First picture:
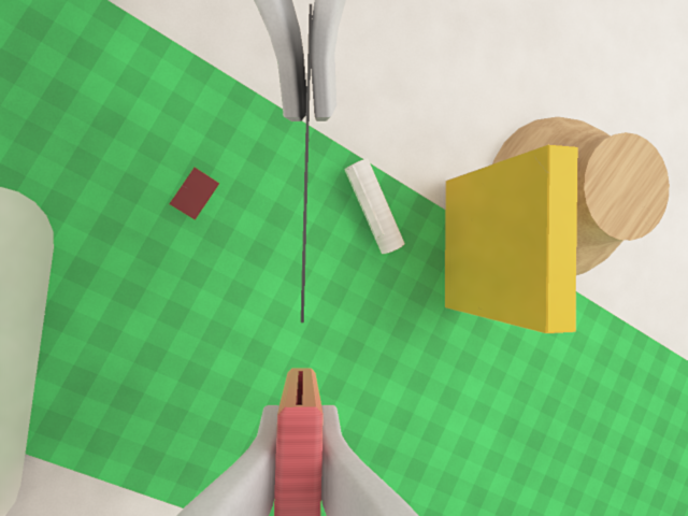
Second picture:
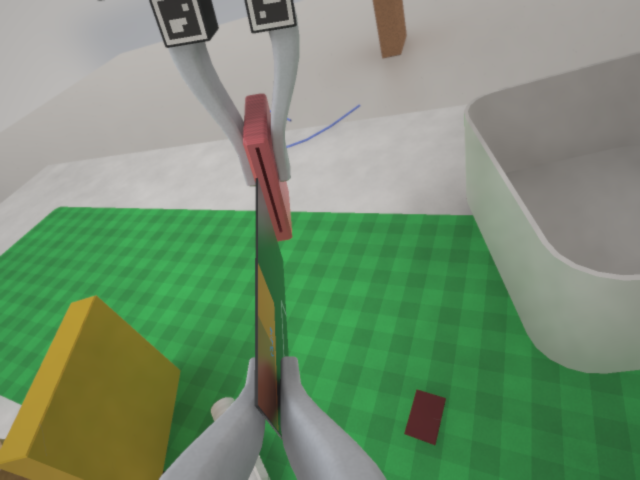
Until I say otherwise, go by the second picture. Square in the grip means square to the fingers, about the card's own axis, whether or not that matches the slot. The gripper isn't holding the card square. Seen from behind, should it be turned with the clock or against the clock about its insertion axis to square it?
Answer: It should be turned with the clock.
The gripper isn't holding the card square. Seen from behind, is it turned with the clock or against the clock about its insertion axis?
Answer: It's turned against the clock.
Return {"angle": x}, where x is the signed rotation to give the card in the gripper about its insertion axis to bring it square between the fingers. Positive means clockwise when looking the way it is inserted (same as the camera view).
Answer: {"angle": 12}
